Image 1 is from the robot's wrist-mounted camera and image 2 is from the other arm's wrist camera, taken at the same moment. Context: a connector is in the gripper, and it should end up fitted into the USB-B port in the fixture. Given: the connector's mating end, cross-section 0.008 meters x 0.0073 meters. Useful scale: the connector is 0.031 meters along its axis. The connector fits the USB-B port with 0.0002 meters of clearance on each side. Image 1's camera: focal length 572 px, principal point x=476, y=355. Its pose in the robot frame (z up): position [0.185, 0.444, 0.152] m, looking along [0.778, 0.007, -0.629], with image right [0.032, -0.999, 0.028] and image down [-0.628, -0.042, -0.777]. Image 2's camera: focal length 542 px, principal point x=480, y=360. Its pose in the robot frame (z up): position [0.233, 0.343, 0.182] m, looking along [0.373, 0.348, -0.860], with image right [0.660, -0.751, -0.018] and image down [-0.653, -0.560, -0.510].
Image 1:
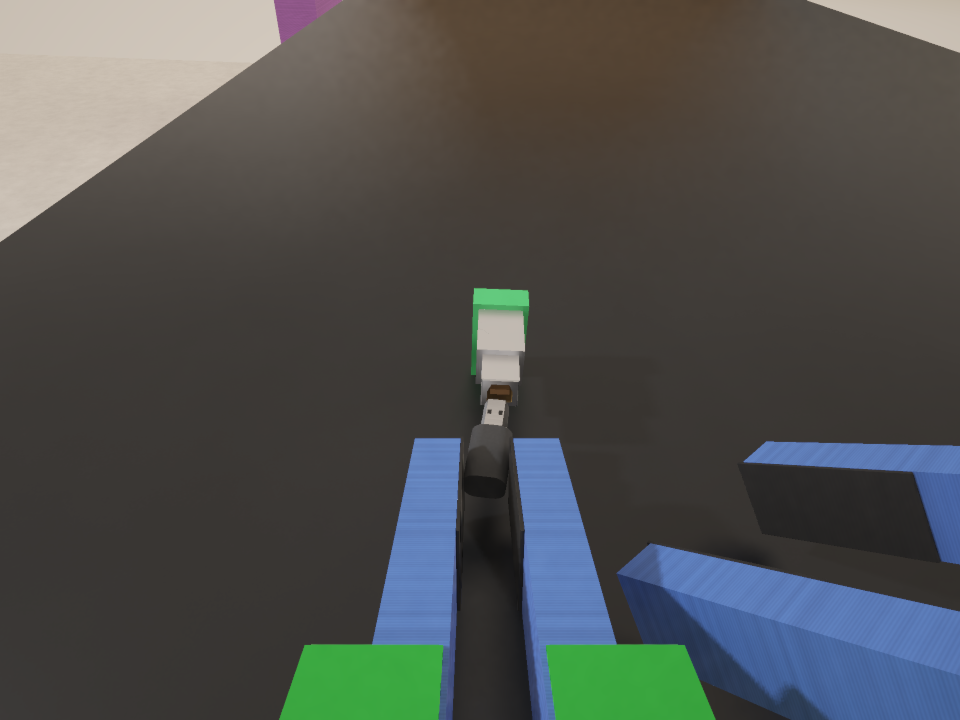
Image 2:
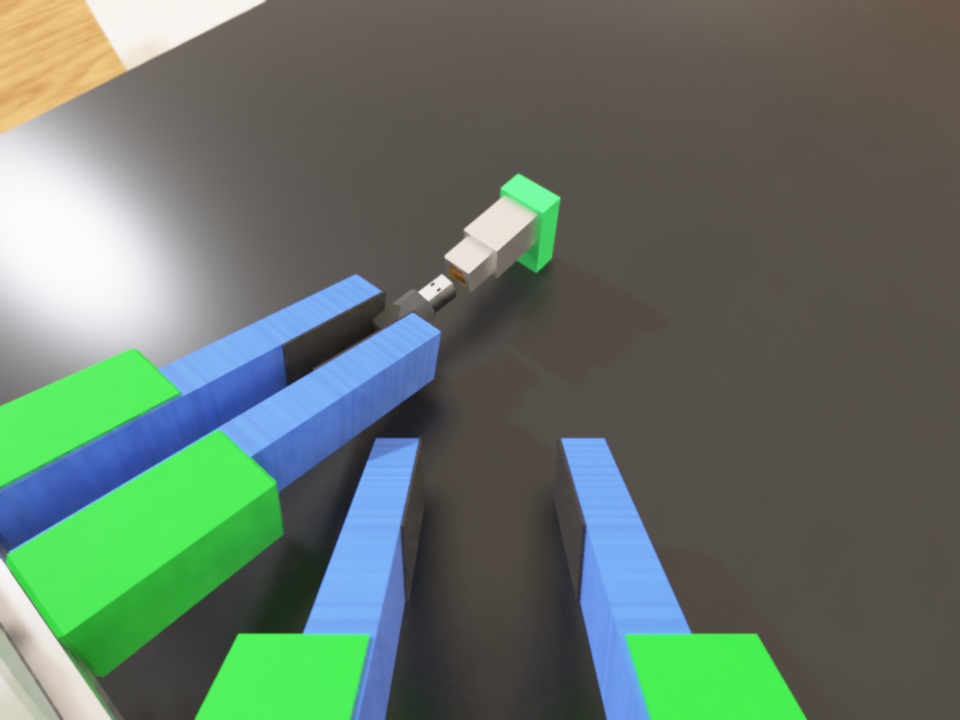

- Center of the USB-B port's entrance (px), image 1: x=499, y=393
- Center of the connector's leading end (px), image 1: x=496, y=406
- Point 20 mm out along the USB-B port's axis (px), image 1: x=499, y=438
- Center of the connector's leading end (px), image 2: x=448, y=284
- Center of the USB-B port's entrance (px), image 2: x=457, y=275
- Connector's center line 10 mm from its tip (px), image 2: x=428, y=299
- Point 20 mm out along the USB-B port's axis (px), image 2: x=419, y=308
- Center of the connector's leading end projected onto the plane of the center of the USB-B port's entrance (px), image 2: x=456, y=277
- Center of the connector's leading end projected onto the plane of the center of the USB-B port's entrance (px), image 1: x=497, y=398

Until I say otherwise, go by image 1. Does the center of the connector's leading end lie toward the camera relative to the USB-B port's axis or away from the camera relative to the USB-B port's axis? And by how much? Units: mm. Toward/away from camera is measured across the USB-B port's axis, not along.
Away, 2.1 mm

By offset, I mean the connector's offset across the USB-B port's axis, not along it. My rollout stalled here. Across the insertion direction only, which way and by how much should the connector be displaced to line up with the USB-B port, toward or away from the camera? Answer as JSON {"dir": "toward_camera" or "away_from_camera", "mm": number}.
{"dir": "toward_camera", "mm": 2.1}

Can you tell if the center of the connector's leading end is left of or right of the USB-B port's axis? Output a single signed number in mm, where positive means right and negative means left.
-0.9

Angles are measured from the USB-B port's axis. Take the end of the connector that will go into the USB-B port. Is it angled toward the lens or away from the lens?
Toward the lens

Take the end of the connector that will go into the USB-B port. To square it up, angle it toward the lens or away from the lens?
Away from the lens

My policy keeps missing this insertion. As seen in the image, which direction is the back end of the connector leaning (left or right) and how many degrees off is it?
Left, 6.5 degrees

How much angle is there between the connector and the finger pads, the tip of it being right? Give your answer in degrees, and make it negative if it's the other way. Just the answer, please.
8.3

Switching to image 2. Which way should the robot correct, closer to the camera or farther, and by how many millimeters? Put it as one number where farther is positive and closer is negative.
-2.3 mm
